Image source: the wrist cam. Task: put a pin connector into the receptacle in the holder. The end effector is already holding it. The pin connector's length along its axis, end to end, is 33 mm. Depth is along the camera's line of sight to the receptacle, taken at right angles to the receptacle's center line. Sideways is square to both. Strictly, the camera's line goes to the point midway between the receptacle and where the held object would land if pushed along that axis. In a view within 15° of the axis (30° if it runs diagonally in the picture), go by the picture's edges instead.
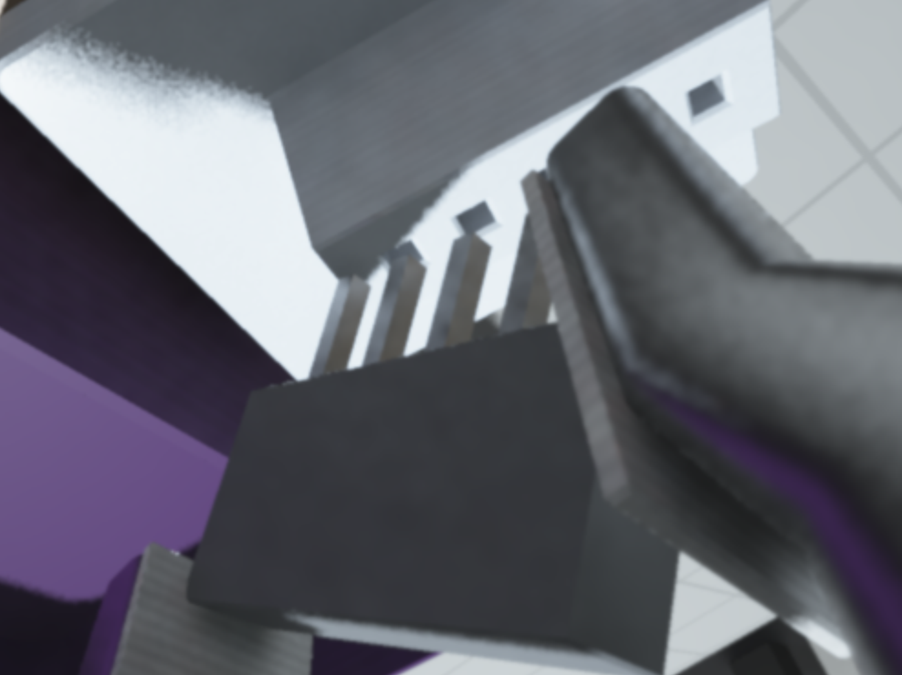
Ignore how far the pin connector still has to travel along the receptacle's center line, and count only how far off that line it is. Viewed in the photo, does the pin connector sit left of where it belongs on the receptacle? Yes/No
Yes
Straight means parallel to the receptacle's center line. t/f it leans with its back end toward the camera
false
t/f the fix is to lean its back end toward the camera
true
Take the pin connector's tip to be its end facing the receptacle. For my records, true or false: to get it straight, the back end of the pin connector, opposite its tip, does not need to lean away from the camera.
True
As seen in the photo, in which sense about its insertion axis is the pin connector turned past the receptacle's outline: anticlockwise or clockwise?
anticlockwise
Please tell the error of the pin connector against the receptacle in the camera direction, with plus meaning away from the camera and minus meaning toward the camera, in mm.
-7.5 mm
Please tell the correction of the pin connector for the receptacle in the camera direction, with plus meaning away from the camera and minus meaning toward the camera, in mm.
+7.5 mm
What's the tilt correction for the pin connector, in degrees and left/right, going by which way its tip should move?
33° left
